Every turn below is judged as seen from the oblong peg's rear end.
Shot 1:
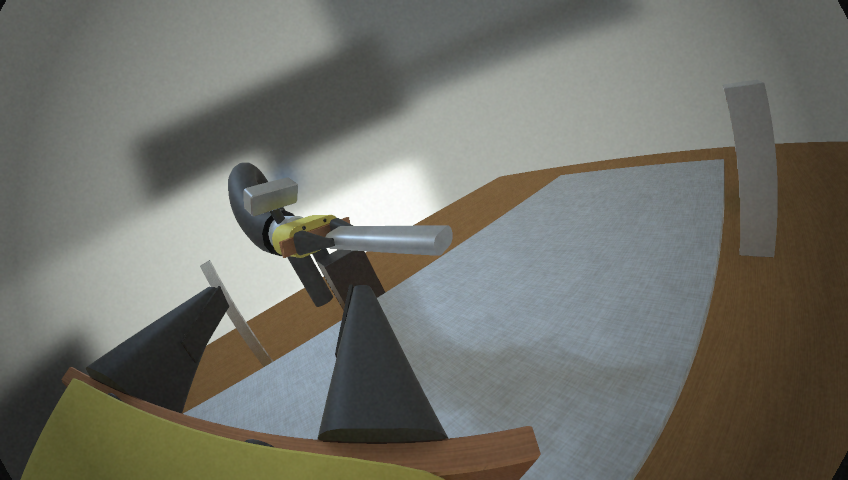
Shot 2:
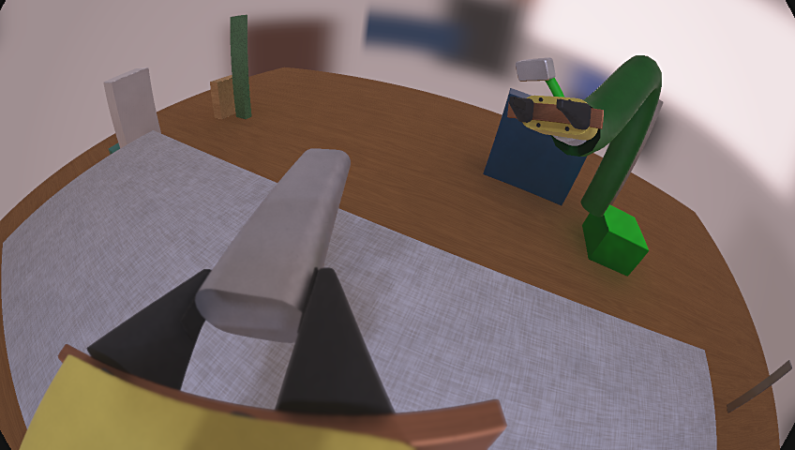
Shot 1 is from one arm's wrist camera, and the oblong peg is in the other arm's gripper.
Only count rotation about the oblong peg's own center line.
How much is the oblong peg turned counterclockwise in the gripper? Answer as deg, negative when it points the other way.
-9
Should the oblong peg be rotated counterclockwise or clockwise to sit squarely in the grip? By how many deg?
9 degrees counterclockwise
